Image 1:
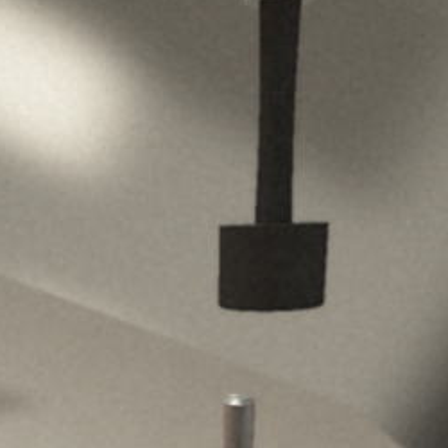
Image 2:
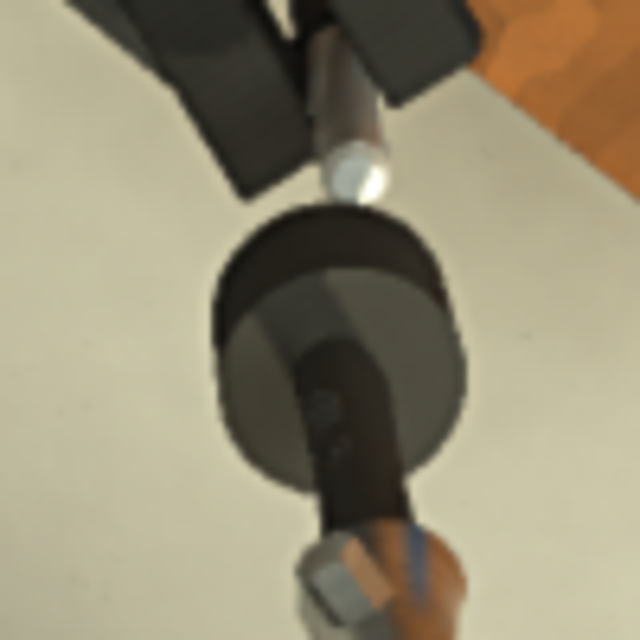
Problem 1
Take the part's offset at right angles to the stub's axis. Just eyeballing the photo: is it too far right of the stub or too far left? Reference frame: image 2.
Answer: It's too far left.
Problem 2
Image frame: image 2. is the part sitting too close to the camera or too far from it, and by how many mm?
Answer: too far from the camera, 4 mm
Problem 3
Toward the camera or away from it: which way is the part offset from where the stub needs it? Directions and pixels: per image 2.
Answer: Away
